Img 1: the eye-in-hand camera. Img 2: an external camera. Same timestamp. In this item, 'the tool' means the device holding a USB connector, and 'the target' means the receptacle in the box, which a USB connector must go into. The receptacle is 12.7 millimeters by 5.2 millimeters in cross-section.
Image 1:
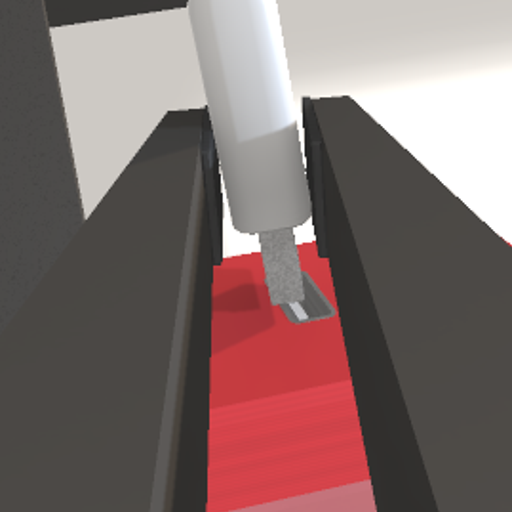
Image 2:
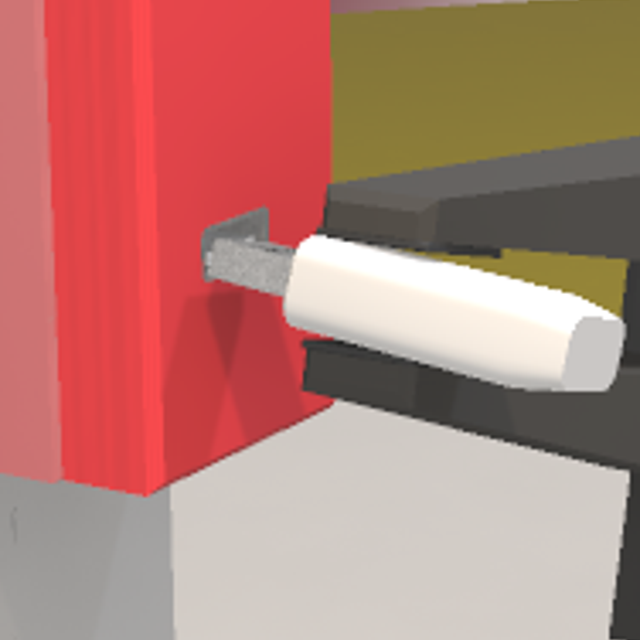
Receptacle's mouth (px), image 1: (298,295)
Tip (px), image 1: (285,281)
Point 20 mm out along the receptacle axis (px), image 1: (289,160)
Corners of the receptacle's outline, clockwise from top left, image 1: (267,279), (301,272), (333,314), (295,321)
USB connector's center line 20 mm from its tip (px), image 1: (260,150)
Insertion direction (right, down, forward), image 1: [0.11, 0.93, 0.35]
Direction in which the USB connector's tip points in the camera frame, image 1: [0.21, 0.91, 0.36]
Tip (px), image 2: (236,258)
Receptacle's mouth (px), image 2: (235,243)
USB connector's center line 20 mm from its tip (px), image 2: (383,298)
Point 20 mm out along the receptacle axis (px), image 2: (382,265)
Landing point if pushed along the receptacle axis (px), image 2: (226,256)
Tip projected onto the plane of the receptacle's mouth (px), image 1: (286,290)
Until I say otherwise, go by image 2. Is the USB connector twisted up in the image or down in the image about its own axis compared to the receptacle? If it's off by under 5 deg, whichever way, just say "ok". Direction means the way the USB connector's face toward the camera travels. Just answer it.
Up
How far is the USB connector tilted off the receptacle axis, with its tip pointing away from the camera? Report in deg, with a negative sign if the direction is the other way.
-2
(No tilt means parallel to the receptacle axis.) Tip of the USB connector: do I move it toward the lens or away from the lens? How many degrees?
Away from the lens, 2°
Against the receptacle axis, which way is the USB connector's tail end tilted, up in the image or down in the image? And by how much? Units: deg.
6 deg down
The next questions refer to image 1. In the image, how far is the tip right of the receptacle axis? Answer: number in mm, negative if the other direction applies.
-1.6
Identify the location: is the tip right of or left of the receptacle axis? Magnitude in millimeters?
1.6 mm left
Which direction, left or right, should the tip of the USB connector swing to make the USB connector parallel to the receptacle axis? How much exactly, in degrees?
6 deg left
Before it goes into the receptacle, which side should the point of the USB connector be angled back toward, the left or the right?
It should be angled back toward the left.
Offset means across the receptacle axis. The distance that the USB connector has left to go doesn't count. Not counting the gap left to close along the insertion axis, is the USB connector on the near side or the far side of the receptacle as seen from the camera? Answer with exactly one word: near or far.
far
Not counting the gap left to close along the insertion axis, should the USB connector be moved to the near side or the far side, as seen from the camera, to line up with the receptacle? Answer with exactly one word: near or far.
near
